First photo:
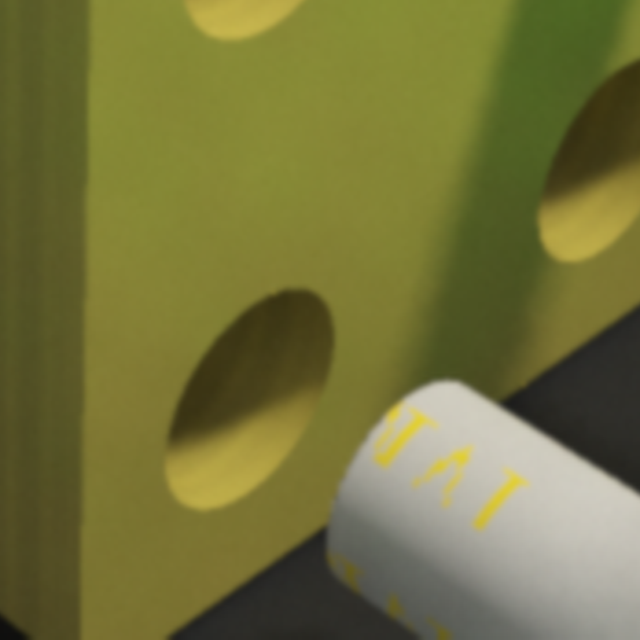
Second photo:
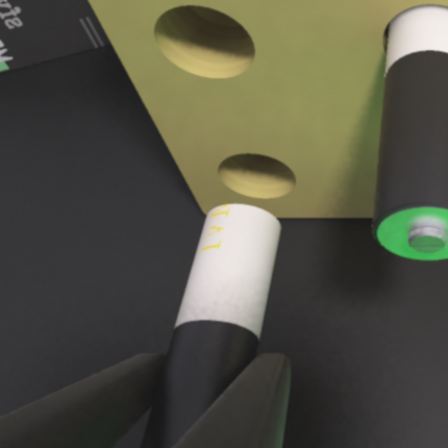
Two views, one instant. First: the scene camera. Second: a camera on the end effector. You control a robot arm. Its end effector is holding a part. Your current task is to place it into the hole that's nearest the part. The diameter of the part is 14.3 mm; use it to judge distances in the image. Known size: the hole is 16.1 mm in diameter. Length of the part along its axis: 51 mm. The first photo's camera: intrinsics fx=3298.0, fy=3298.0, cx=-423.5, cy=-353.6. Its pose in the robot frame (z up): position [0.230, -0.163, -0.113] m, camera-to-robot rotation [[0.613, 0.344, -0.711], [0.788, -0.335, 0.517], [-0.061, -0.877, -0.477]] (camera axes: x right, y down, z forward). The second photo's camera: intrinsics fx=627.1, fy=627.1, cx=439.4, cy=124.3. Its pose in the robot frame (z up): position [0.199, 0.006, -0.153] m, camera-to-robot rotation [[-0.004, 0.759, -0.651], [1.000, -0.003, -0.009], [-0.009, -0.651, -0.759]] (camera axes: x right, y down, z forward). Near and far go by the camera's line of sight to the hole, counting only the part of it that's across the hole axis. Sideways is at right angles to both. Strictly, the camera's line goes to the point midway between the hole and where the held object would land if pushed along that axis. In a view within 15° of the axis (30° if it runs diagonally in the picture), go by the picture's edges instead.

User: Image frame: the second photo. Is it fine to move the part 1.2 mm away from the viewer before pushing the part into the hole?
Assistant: Yes. It's already straight, so go ahead.
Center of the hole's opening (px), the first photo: (251, 399)
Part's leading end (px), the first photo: (398, 480)
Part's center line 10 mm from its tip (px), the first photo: (530, 567)
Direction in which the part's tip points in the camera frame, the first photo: [-0.61, -0.34, 0.71]
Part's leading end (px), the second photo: (244, 222)
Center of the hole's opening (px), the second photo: (257, 176)
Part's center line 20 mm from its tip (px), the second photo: (220, 320)
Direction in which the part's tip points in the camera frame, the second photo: [0.00, -0.76, 0.65]
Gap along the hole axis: 12.0 mm
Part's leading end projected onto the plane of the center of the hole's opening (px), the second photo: (256, 173)
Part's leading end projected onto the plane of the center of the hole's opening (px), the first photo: (252, 383)
